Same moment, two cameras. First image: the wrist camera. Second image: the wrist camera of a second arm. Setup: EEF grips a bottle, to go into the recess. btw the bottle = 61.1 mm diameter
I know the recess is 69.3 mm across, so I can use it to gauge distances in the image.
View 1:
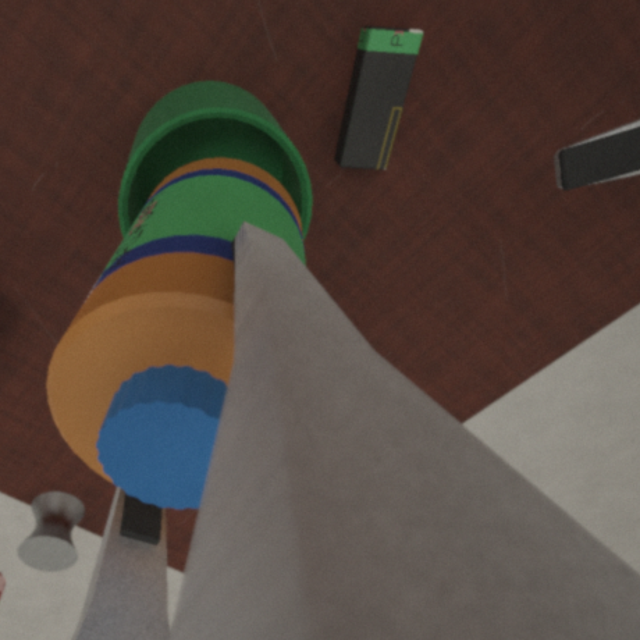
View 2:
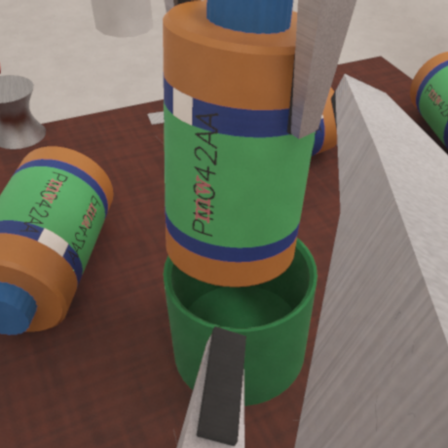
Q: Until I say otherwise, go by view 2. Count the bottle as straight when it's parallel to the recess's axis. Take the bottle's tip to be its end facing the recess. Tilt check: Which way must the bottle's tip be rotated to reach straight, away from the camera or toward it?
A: The tip must be rotated 7.7° away from the camera.

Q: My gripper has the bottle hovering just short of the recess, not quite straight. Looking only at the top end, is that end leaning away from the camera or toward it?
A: Away from the camera.

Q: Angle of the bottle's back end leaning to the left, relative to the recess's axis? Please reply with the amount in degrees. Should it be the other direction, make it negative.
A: -3.8

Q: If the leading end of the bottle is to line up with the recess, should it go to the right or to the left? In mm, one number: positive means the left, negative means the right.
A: -5.1

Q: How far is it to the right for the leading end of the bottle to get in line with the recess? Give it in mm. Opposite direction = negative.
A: +5.1

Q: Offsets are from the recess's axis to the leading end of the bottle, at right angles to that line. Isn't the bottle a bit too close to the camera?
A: No

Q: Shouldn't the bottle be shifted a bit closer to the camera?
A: Yes
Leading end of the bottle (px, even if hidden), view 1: [220, 241]
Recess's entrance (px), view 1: [215, 215]
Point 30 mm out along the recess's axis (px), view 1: [219, 245]
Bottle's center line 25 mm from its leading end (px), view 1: [213, 269]
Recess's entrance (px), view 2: [241, 269]
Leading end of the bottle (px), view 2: [230, 247]
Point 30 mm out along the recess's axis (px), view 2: [241, 225]
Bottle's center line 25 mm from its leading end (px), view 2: [234, 203]
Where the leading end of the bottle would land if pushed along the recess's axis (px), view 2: [231, 268]
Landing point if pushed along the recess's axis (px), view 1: [217, 227]

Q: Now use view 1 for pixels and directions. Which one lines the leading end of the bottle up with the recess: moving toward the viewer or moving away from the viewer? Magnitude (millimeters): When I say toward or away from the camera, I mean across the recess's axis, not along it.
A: 5.2 mm toward
